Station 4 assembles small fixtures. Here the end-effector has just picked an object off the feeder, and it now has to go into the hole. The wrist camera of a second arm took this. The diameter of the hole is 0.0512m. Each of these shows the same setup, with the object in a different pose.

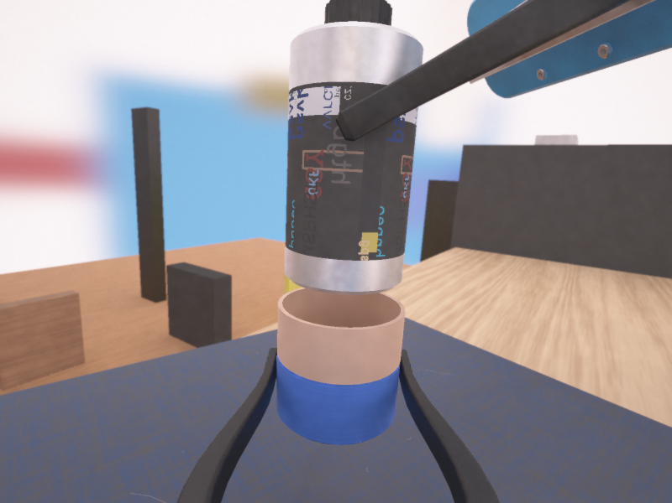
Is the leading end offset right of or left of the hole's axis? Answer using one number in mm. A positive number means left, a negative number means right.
0.0
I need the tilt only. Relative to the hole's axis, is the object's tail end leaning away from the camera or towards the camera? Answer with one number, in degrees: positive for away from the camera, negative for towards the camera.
0
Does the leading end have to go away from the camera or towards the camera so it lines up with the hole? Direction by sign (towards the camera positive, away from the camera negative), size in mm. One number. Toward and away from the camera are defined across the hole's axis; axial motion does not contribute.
0.0
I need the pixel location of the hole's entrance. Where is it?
(341, 303)
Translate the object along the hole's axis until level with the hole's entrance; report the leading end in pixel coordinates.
(341, 303)
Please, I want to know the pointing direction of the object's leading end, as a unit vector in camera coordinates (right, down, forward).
[-0.05, 0.97, 0.22]

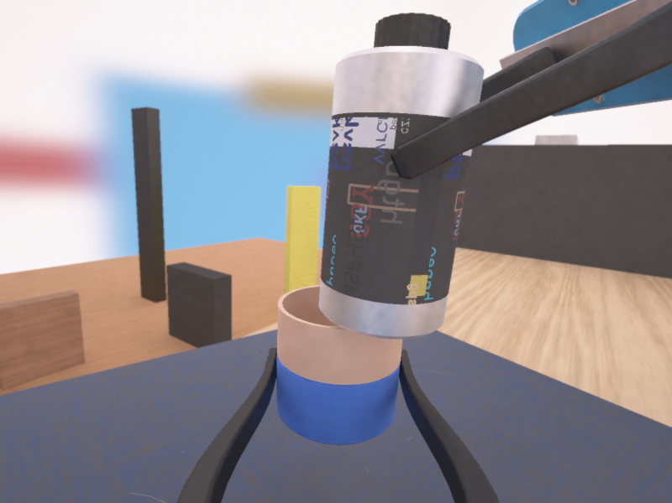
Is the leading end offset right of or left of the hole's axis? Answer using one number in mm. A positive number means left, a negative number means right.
-16.2
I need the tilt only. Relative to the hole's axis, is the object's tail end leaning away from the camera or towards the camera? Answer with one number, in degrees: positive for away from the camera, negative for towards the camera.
-2
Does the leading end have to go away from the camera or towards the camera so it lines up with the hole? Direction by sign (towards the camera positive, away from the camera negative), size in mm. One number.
-10.9
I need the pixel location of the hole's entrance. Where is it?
(341, 303)
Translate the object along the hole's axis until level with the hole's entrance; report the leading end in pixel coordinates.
(379, 316)
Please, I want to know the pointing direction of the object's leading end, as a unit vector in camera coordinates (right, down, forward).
[-0.07, 0.97, 0.25]

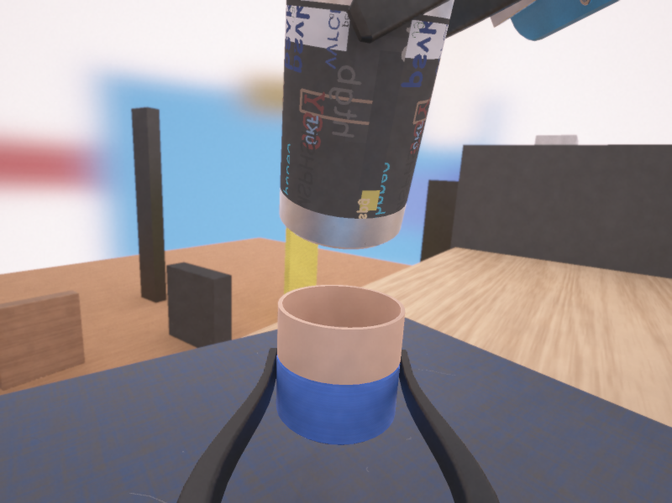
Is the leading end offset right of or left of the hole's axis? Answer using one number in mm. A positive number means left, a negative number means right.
2.6
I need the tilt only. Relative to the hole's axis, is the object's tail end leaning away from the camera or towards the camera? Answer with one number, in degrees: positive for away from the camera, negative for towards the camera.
-20
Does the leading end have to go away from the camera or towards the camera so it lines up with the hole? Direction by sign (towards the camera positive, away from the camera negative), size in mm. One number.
-1.2
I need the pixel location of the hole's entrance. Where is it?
(341, 303)
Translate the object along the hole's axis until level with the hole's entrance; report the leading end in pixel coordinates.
(335, 304)
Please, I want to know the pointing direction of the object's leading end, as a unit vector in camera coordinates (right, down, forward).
[-0.10, 0.84, 0.54]

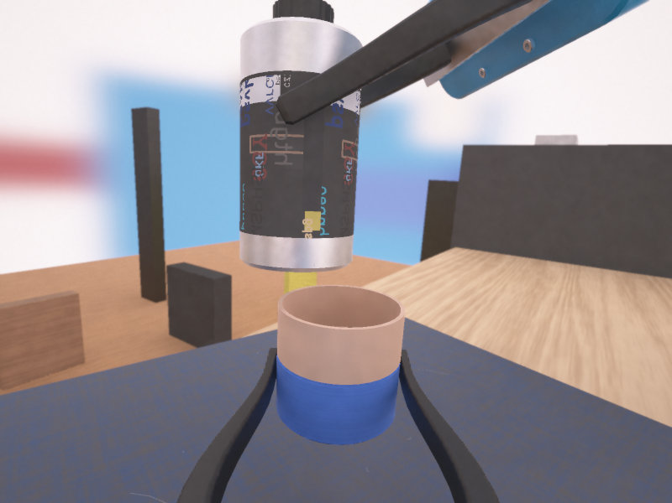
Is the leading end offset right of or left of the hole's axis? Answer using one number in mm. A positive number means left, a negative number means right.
20.6
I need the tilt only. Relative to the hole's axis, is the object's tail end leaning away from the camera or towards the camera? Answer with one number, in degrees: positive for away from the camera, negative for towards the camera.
3
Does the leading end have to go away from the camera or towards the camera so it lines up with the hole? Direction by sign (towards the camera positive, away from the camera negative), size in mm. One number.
8.7
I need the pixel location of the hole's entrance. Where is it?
(341, 303)
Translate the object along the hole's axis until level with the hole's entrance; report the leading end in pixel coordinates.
(295, 295)
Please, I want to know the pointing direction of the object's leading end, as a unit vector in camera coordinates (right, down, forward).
[-0.04, 0.99, 0.16]
